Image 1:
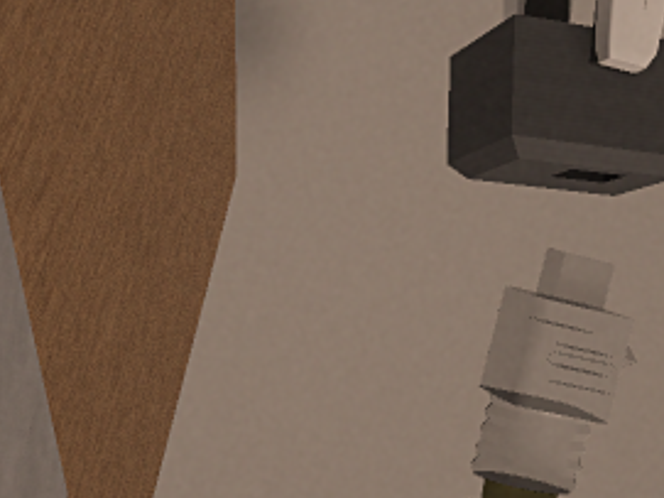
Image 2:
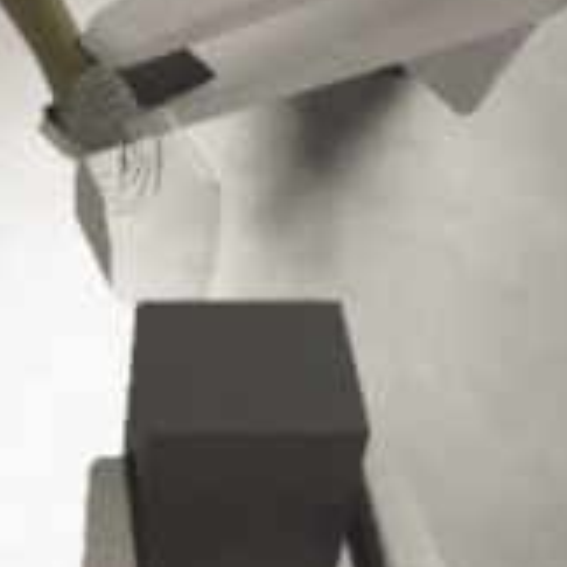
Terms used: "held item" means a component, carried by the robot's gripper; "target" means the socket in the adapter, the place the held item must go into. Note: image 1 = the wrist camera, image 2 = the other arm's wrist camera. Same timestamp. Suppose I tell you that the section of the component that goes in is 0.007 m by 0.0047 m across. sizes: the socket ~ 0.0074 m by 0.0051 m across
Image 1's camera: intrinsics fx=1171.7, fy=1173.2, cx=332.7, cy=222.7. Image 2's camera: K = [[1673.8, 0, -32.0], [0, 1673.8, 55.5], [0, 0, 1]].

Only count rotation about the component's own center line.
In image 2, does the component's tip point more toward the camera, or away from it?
Toward
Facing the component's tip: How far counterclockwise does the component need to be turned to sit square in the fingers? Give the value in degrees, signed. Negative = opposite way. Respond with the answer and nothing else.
-17
